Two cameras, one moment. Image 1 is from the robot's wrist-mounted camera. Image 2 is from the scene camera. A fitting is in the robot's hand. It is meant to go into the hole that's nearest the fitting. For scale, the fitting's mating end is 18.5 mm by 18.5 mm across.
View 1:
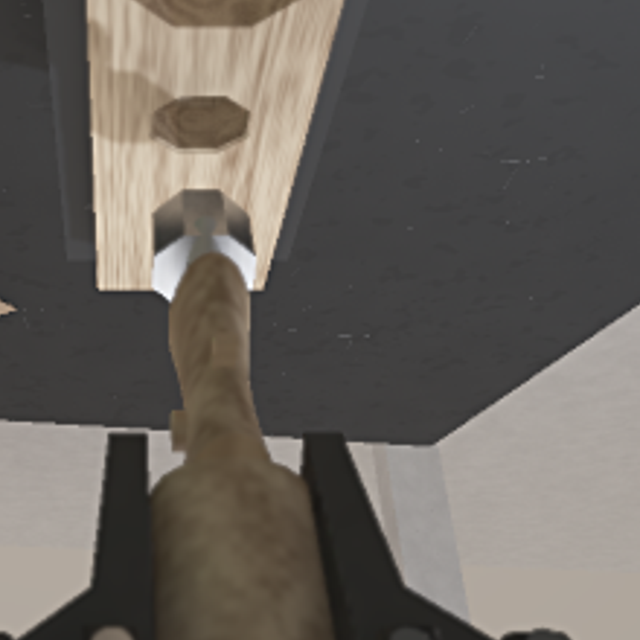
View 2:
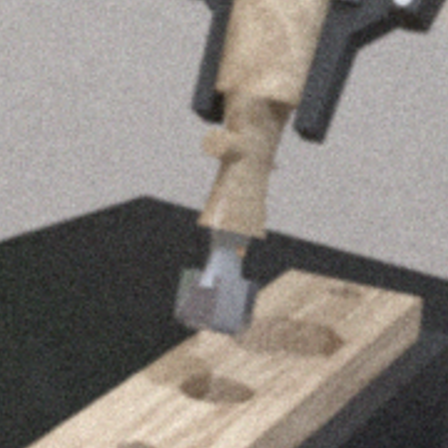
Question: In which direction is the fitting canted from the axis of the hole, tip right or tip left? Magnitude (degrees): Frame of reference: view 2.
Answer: Left, 8°
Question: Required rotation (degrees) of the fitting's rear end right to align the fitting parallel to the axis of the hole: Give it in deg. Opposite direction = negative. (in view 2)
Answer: -8
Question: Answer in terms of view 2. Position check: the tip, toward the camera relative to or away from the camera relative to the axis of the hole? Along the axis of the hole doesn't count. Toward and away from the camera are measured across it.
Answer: Toward
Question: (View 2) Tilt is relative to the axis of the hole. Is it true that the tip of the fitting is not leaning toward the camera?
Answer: No
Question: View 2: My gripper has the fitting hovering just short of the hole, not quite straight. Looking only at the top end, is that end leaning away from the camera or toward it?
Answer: Away from the camera.
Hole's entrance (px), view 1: x=200, y=125
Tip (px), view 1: x=198, y=220
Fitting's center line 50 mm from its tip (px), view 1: x=221, y=441
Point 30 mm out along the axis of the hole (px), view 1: x=207, y=261
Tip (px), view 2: x=210, y=329
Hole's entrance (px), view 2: x=217, y=388
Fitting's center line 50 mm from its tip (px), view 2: x=251, y=140
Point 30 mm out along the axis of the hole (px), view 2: x=225, y=281
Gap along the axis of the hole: 18 mm
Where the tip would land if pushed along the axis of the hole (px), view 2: x=204, y=395
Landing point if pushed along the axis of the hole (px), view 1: x=194, y=141
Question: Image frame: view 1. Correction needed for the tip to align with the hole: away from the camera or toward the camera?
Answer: Toward
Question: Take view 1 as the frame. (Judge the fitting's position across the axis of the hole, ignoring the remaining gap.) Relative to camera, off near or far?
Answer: Far
